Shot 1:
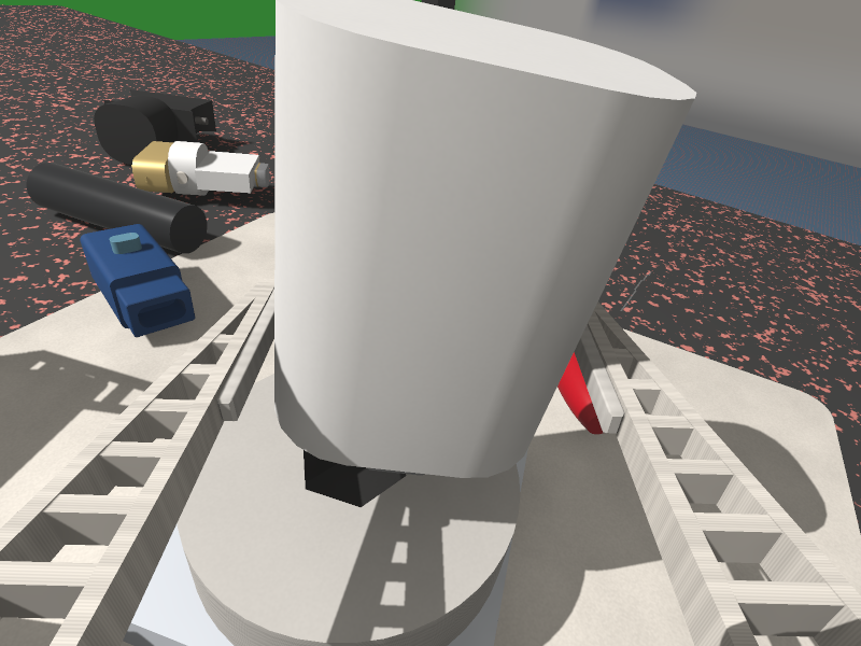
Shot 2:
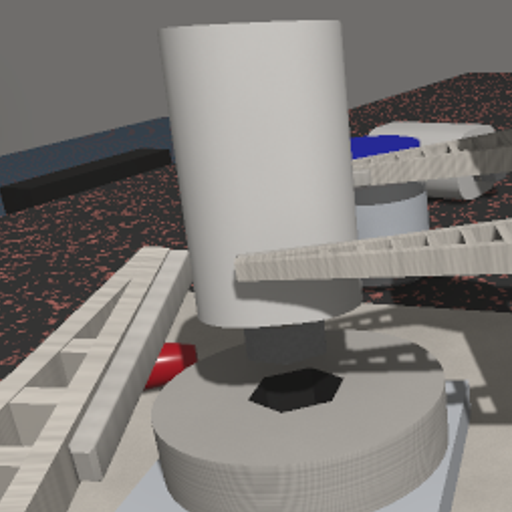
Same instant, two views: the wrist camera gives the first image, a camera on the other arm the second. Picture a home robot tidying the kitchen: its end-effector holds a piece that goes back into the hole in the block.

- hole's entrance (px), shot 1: (353,459)
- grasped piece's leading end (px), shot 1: (397,436)
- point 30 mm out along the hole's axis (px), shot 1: (356,364)
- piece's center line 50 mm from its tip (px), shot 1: (439,253)
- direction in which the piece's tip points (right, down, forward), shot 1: [-0.19, 0.78, 0.60]
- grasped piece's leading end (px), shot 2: (287,350)
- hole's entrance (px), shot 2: (296,388)
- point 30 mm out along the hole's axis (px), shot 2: (281,284)
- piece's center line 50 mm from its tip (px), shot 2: (268,168)
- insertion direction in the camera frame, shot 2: [0.07, 0.92, 0.38]
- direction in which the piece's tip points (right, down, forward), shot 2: [0.05, 0.95, 0.31]
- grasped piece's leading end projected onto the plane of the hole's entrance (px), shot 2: (291,373)
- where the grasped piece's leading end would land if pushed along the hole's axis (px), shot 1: (395,456)

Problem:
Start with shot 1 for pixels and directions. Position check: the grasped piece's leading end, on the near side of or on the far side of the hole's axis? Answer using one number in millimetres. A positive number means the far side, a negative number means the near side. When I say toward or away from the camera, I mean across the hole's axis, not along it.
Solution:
+1.2

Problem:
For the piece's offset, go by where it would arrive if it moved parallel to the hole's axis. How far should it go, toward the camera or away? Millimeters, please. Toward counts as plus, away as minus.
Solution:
+1.2 mm

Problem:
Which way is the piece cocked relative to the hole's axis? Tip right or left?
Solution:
left

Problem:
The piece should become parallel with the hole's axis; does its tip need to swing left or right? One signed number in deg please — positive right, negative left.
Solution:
+4

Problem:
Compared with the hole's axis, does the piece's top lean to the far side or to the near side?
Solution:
near side

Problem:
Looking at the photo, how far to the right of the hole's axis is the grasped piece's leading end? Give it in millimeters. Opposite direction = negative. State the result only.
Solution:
+10.0

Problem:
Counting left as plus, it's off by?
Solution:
-10.0 mm

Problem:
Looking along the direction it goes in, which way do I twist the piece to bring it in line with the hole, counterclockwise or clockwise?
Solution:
Twist it 17° clockwise.
